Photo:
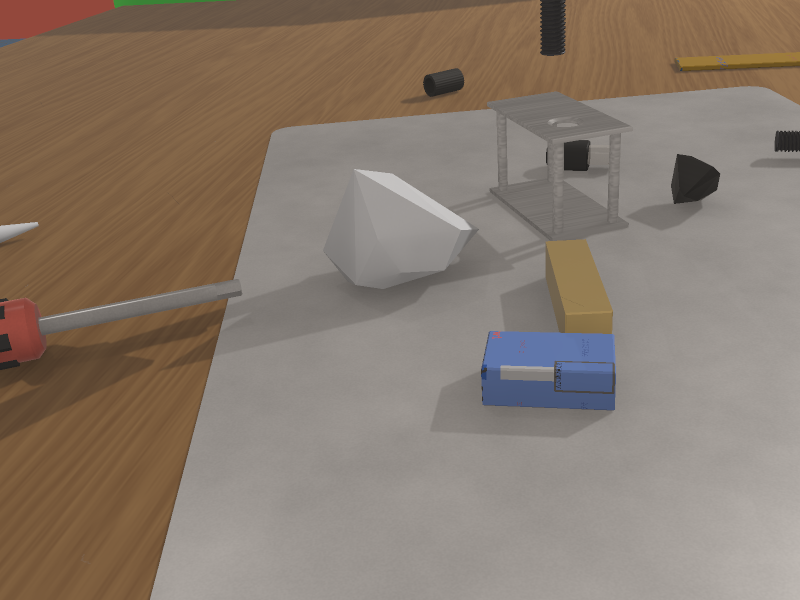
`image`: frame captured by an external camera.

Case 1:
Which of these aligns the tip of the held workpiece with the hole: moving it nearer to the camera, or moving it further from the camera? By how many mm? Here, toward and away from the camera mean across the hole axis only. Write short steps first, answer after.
Lower end at [552, 53], hole at [565, 122]
Gap along the axis ≈ 28.5 mm
Pushed straight in, it lands at [552, 114]
Its miss has a component of 8.4 px further from the camera
Scale that way ≈ 0.58 px/mm
Offset = 8.4 / 0.58 = 14.5 mm
=> nearer, 14.5 mm
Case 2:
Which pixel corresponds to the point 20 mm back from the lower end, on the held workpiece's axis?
[552, 8]
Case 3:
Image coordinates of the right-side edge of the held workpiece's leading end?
[565, 52]
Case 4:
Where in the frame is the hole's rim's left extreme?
[551, 122]
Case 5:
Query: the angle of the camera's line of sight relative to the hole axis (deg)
74°
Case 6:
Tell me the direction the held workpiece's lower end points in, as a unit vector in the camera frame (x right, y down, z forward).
[0.07, 0.89, 0.45]
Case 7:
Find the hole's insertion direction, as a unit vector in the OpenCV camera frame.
[0.07, 0.89, 0.45]
